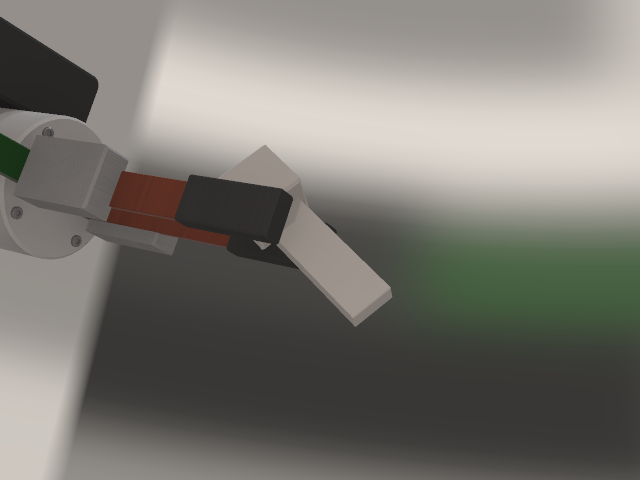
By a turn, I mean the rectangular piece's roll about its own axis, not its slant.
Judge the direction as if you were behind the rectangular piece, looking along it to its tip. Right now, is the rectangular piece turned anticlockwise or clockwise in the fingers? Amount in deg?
20° anticlockwise
